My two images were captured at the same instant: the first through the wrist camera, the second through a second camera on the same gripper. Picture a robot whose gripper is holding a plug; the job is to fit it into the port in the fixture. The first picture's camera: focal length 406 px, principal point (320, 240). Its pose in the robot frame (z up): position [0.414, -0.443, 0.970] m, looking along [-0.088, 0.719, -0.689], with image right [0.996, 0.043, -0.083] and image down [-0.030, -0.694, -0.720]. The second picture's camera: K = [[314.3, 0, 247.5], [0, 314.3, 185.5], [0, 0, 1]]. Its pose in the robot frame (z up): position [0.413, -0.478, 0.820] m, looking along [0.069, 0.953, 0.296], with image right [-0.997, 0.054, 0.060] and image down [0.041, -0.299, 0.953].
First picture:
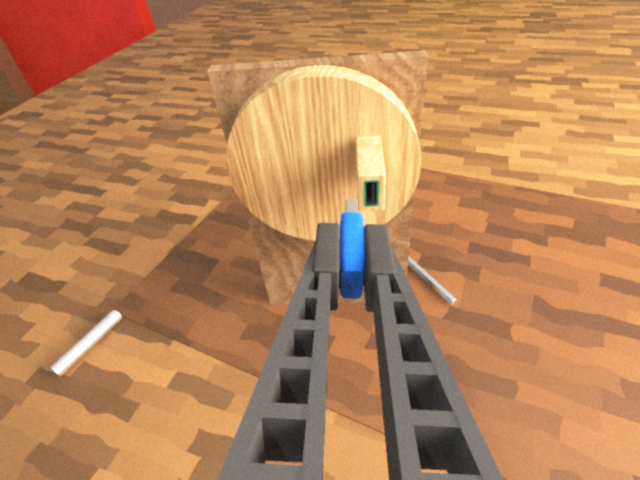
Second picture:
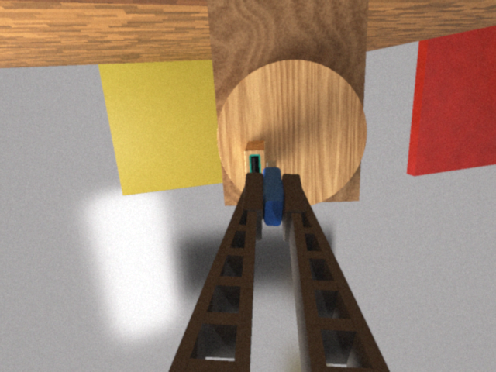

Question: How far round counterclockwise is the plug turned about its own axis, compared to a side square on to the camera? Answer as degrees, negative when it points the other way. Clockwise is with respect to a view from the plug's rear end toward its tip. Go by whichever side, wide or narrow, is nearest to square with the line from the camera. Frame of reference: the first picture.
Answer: -3
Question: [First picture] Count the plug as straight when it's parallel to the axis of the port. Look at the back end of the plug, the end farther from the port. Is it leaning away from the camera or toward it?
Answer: Toward it
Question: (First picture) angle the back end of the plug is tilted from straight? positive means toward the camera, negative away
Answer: +8°
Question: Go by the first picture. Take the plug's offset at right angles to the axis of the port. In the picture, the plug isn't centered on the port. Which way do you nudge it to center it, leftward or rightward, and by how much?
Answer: Rightward, 8.8 mm
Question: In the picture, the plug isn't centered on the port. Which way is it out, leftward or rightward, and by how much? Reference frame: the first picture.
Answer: Leftward, 8.8 mm
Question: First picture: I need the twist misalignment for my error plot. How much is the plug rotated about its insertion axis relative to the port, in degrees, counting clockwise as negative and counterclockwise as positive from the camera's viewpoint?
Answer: -5°
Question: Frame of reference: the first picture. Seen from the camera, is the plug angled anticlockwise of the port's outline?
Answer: No
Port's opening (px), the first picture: (371, 193)
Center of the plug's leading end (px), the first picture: (350, 211)
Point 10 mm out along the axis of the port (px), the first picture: (372, 208)
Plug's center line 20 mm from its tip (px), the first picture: (351, 239)
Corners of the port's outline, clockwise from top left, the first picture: (365, 182), (377, 181), (376, 204), (365, 205)
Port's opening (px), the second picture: (255, 166)
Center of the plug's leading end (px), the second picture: (271, 170)
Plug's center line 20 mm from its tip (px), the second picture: (271, 187)
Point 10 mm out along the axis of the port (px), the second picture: (254, 170)
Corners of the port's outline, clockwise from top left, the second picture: (250, 156), (258, 155), (259, 176), (251, 176)
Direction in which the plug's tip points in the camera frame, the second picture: [0.04, -0.43, 0.90]
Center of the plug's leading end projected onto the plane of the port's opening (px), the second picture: (270, 165)
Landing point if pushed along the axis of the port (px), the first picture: (350, 194)
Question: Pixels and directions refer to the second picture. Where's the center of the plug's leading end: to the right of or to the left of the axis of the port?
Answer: Right
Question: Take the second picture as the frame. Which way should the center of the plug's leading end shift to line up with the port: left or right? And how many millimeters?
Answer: 8.8 mm left
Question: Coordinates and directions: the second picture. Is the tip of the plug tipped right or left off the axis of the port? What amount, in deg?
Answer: 1° left
